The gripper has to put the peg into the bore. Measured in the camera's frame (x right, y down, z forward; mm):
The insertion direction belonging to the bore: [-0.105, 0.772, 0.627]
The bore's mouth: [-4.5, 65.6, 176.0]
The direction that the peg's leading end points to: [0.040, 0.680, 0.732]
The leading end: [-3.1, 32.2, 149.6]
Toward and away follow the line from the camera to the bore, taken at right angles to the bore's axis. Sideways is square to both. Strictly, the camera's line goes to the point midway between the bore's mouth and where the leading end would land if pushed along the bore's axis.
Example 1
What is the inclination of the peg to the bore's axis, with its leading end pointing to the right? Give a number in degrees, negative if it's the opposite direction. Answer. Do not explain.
7
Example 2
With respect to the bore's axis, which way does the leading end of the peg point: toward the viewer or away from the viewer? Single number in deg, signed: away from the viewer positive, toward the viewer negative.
9
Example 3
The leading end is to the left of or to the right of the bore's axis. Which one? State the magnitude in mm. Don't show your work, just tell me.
left, 3.1 mm
